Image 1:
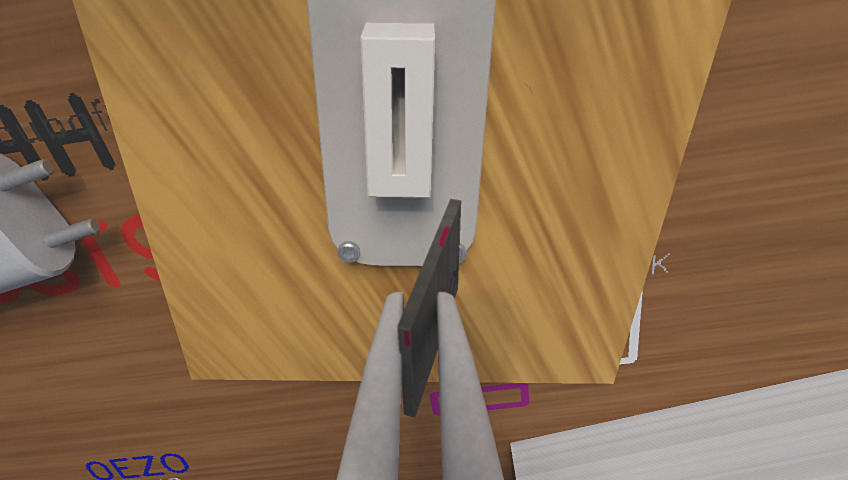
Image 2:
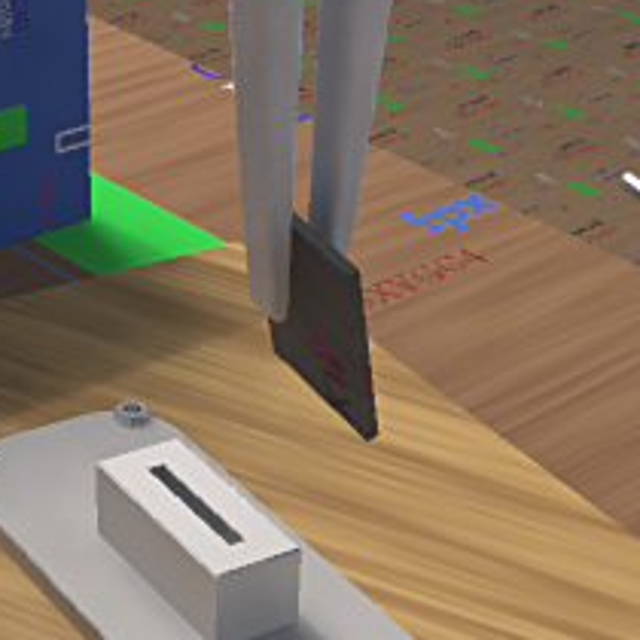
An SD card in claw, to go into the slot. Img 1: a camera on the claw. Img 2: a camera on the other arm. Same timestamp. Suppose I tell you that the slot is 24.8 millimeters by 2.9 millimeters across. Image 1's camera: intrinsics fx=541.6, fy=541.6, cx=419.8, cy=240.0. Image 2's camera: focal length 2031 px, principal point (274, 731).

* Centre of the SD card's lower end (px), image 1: (454, 246)
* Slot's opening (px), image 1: (398, 124)
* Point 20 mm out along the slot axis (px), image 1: (394, 163)
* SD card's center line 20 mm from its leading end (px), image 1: (427, 320)
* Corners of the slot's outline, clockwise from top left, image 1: (391, 68), (405, 68), (405, 175), (392, 174)
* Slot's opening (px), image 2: (196, 503)
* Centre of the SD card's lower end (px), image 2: (325, 393)
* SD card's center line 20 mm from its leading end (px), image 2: (310, 292)
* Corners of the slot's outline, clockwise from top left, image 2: (148, 468), (163, 464), (246, 539), (230, 544)
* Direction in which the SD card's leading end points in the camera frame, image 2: [0.12, 0.56, 0.82]
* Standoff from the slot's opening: 24 mm
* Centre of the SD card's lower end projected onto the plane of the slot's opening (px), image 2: (316, 532)
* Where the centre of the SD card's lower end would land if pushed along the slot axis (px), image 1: (449, 189)
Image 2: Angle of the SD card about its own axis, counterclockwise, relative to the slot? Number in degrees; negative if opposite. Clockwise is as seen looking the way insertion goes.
1
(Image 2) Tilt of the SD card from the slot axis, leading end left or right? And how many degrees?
9° right
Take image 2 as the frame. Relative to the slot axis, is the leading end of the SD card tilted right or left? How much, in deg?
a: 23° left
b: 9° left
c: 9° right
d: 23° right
c
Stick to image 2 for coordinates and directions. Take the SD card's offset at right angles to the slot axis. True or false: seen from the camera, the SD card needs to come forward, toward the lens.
False
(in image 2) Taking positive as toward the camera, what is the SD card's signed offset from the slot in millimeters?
+7 mm
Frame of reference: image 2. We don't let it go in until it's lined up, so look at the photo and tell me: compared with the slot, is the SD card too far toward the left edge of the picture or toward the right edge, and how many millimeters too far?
Toward the right edge, 19 mm
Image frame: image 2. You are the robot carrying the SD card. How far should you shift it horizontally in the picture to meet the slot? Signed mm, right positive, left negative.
-19 mm
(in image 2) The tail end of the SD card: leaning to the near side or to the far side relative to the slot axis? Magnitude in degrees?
16° to the near side
